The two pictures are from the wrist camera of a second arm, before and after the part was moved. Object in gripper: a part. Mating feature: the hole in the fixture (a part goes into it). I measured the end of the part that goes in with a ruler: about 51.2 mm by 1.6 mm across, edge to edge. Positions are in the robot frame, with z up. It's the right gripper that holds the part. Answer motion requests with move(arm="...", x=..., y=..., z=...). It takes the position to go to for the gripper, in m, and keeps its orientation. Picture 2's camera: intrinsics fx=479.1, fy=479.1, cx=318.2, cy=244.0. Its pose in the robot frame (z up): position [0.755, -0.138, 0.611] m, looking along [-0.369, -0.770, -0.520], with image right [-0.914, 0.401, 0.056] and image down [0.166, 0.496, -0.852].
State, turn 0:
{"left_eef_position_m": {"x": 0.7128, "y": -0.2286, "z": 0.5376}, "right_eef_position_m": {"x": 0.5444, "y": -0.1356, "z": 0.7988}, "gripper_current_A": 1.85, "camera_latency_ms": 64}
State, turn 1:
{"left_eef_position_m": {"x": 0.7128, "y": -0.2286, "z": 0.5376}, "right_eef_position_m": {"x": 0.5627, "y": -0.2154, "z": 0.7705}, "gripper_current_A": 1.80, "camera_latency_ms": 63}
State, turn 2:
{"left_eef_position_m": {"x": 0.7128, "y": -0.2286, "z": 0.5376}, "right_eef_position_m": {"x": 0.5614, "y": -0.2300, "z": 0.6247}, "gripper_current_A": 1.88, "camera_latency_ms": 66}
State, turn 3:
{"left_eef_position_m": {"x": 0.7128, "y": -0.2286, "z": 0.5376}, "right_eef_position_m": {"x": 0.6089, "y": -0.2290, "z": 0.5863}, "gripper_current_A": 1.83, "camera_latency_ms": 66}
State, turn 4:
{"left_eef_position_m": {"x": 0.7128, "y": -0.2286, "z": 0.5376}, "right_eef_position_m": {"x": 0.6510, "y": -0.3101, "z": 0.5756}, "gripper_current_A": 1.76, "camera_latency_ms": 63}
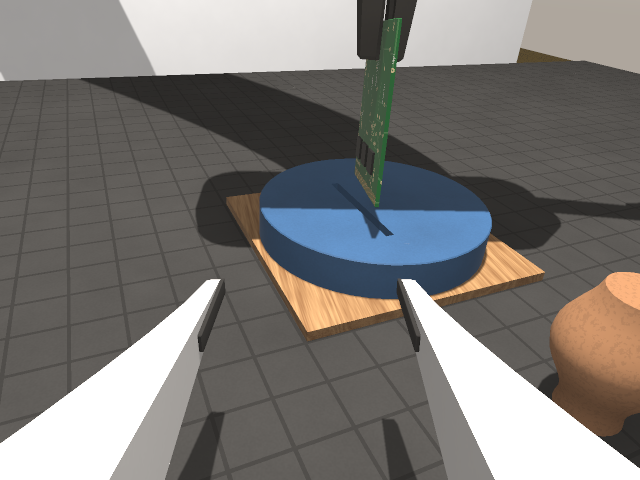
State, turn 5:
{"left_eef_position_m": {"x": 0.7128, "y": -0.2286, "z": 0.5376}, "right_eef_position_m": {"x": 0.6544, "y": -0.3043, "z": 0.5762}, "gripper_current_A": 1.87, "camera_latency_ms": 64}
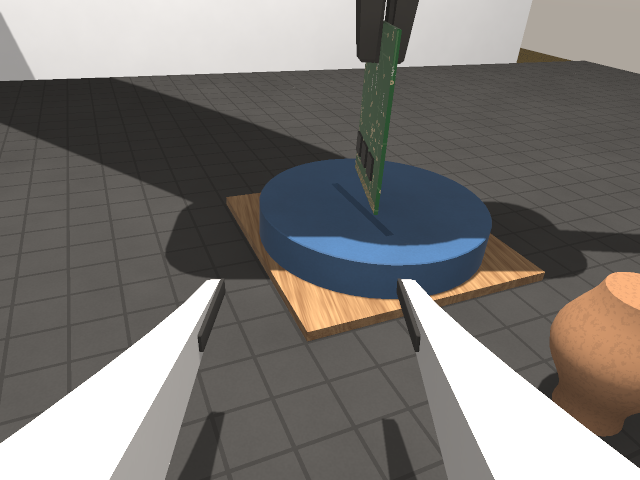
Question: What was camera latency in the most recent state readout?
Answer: 64 ms

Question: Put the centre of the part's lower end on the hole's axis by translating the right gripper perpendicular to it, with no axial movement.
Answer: move(arm="right", x=0.6546, y=-0.3069, z=0.5762)

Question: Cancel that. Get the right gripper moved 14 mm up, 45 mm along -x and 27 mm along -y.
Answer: move(arm="right", x=0.6094, y=-0.3313, z=0.5902)
